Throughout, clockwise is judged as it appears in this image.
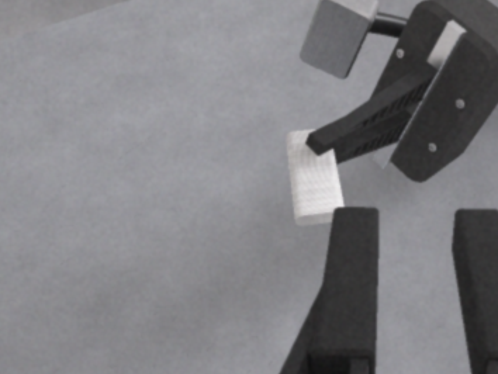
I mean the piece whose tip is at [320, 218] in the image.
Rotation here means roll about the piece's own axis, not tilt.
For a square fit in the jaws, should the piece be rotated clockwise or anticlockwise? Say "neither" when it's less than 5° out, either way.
clockwise
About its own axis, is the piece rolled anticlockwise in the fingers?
yes
